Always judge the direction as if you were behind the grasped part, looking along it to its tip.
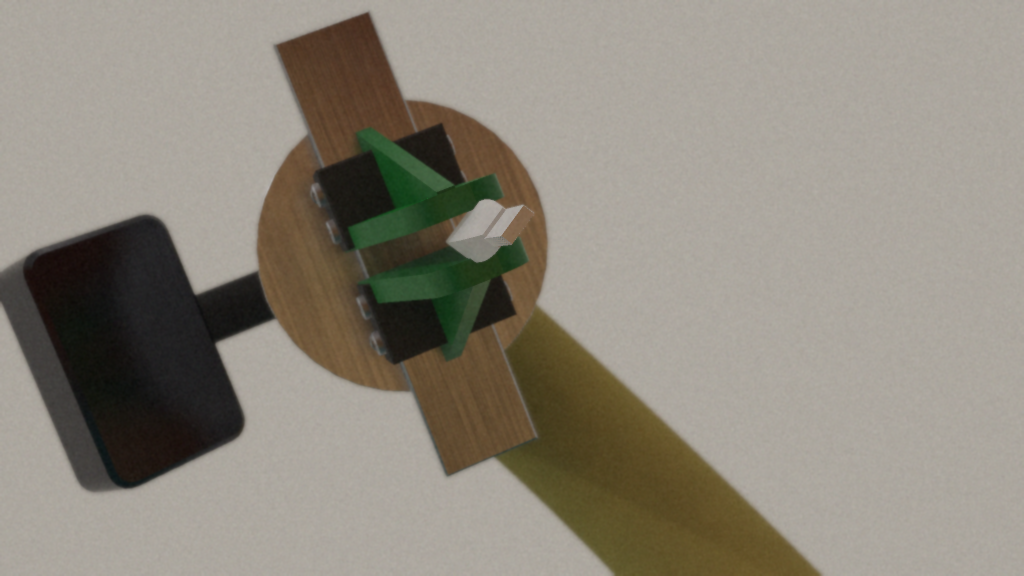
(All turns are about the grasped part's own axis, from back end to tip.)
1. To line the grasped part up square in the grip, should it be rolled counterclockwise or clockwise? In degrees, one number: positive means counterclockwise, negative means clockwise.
32
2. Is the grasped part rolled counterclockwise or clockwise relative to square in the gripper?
Clockwise
